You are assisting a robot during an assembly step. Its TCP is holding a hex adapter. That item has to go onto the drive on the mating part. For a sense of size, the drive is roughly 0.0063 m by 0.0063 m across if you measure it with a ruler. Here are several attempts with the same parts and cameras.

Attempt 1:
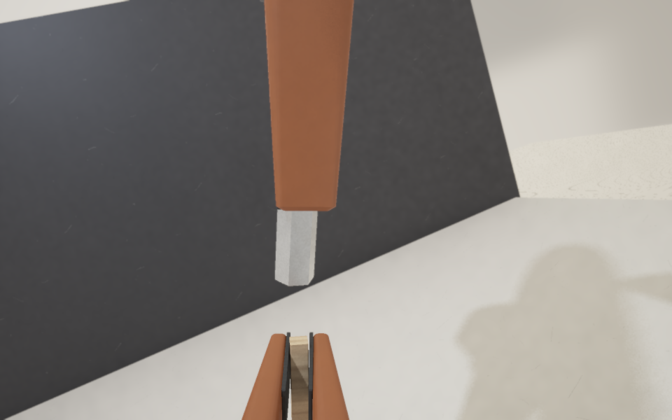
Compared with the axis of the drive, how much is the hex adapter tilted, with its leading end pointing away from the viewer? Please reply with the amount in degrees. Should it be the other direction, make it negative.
4.0
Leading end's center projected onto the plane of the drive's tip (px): (295, 341)

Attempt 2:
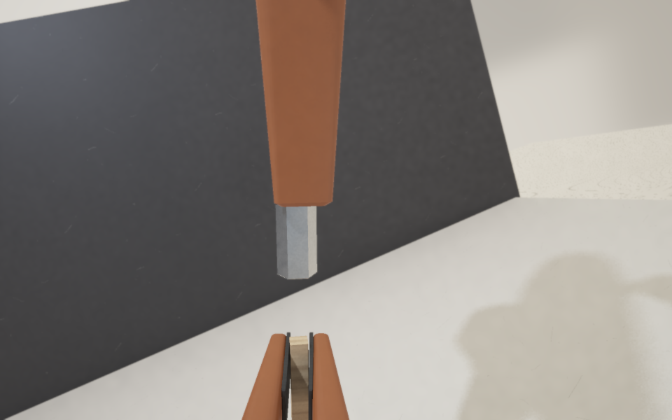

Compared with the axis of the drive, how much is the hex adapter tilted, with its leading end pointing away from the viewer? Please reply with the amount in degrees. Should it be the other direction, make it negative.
0.0
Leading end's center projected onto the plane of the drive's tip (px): (298, 340)

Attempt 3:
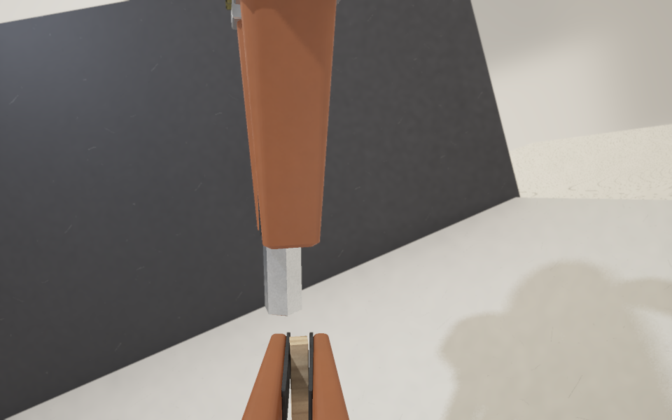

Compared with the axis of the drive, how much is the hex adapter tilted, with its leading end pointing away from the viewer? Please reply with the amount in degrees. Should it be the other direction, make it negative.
0.0
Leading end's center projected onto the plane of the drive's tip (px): (284, 338)

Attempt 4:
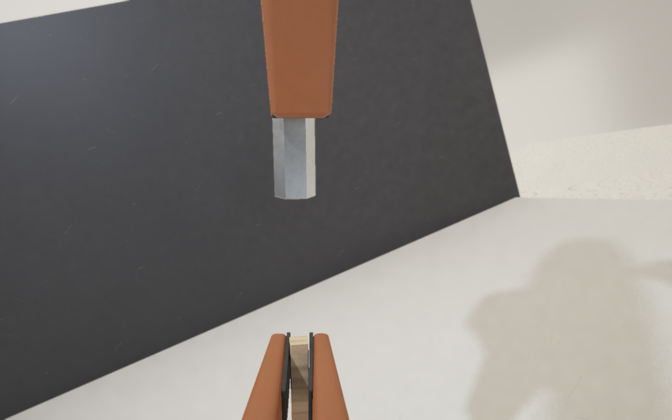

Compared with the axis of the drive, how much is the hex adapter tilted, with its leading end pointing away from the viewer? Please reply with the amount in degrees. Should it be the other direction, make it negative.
0.0
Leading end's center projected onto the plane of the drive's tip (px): (298, 340)

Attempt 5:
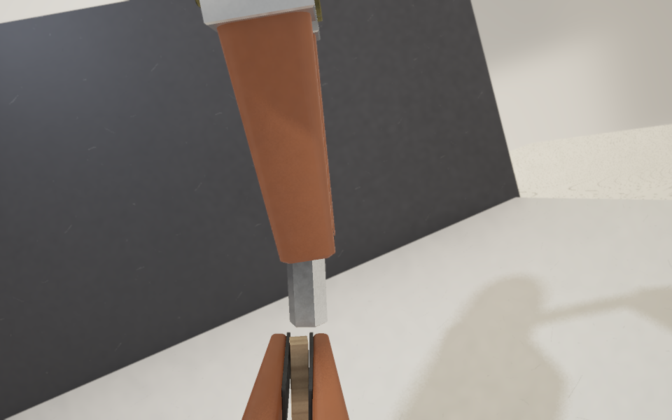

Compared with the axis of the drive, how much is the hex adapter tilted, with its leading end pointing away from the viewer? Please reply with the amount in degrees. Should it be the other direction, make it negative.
-7.6
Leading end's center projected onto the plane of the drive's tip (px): (308, 339)

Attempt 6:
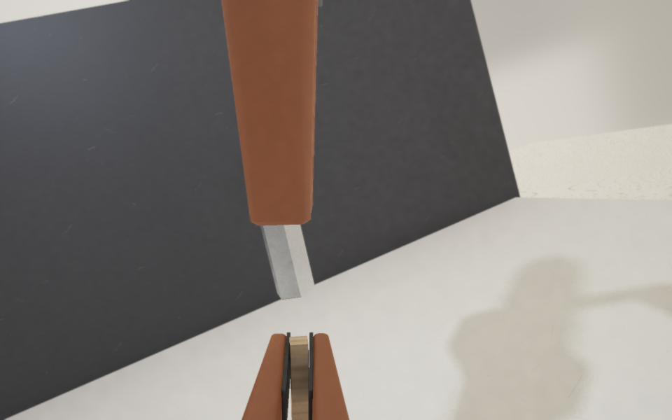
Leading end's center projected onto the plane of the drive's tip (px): (297, 345)

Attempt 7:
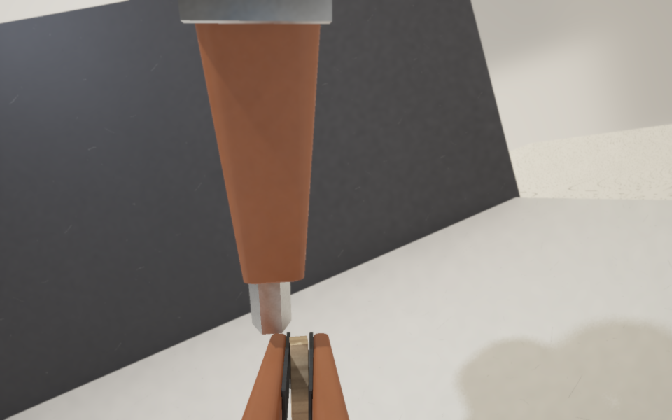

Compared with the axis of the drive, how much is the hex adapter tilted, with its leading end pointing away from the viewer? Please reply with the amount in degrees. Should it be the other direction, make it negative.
16.8
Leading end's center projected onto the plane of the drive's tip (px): (272, 342)
